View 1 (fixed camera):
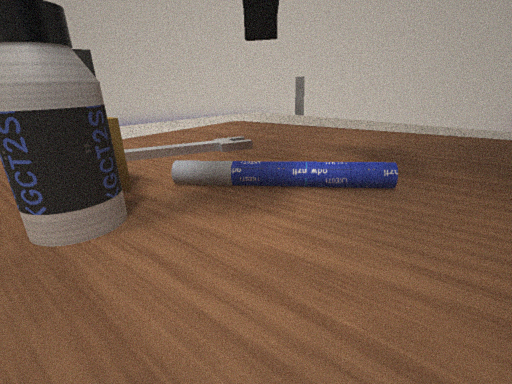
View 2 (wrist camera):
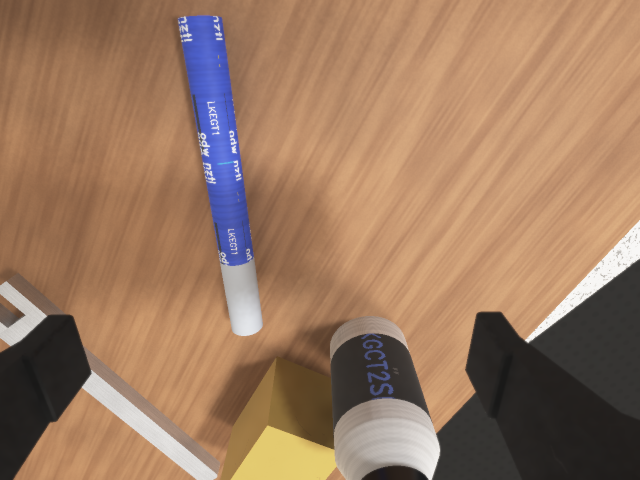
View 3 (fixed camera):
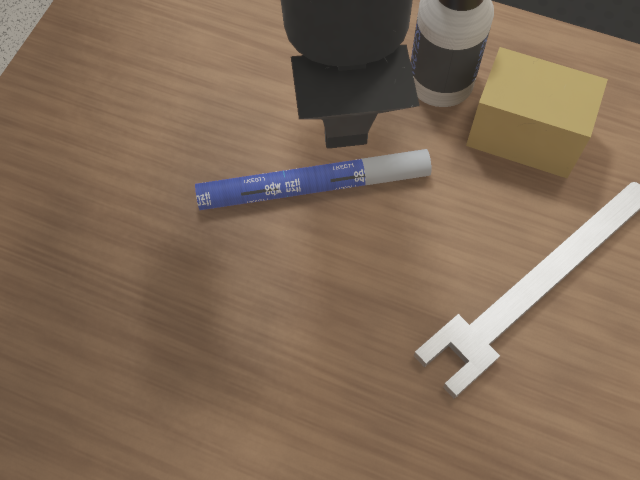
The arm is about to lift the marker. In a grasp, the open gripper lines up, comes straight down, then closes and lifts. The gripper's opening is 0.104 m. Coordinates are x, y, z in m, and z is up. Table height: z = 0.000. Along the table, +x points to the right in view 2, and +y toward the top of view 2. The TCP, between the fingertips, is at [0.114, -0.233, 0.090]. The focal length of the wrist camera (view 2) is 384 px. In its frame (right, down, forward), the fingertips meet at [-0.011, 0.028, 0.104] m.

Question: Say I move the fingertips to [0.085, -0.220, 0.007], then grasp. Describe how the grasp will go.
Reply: It's held firmly, and lifts cleanly.

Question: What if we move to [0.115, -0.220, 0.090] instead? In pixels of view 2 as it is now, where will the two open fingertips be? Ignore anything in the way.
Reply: [76, 304] and [484, 301]

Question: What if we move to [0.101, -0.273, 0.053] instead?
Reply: [126, 363] and [388, 361]
